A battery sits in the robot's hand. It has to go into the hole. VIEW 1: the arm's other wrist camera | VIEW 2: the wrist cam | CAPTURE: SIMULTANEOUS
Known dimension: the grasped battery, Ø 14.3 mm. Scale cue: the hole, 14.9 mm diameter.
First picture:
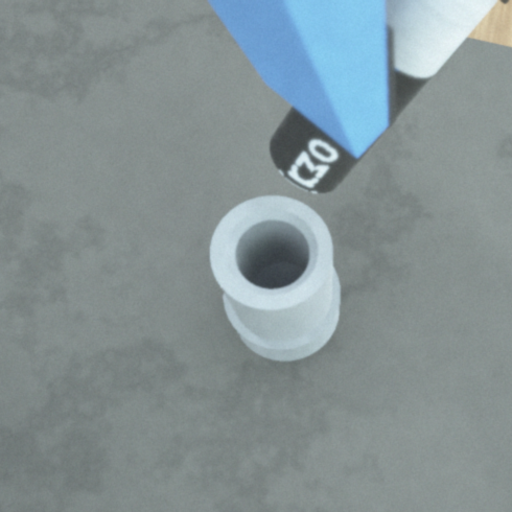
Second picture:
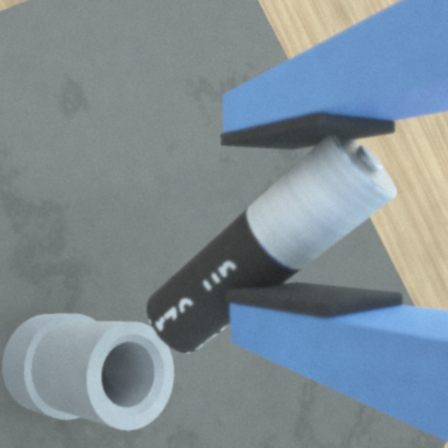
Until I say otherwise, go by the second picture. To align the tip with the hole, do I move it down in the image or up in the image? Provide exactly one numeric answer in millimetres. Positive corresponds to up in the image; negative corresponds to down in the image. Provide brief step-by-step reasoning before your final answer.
Tip at (173, 322), hole at (132, 374)
Gap along the axis ≈ 19.6 mm
Pushed straight in, it lands at (122, 321)
Its miss has a component of 52.0 px up in the image
Scale that way ≈ 4.43 px/mm
Offset = 52.0 / 4.43 = 11.7 mm
=> -11.7
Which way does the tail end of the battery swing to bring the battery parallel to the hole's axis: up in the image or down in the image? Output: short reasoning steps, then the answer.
Tip at (173, 322)
50 mm back along its center line: (365, 161)
If it were straight, that would be at (400, 325)
The difference has a component of 174.2 px up in the image
At about 6.68 px/mm, that's 174.2 / 6.68 = 26.1 mm
Its tail end leans asin(26.1 / 50) = 31° that way, so its tip points down in the image
=> Down
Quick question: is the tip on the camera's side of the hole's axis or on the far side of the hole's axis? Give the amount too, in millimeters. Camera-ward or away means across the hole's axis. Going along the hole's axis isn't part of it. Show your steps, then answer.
The second picture: tip at (173, 322), hole at (132, 374)
The first picture: tip at (306, 160), hole at (272, 251)
Let g be the gap along the axis, d the offset away from the second picture's camera, and s the offset downward in the second picture
s ≈ -11.7 mm
In the second picture it looks 6.7 mm out along the axis: 0.55 g + 0.83 d + 0.06 s = 6.7
In the first picture it looks 14.2 mm out along the axis: 0.34 g - 0.88 d - 0.33 s = 14.2
Solving: g = 19.7 mm, d = -4.1 mm
=> 4.1 mm to the camera's side
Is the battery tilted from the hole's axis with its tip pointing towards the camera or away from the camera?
Towards
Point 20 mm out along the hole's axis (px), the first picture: (262, 212)
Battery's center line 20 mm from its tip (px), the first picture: (364, 84)
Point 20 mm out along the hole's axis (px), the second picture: (186, 383)
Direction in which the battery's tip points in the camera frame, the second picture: [-0.59, 0.62, 0.51]
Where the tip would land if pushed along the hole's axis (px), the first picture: (309, 205)
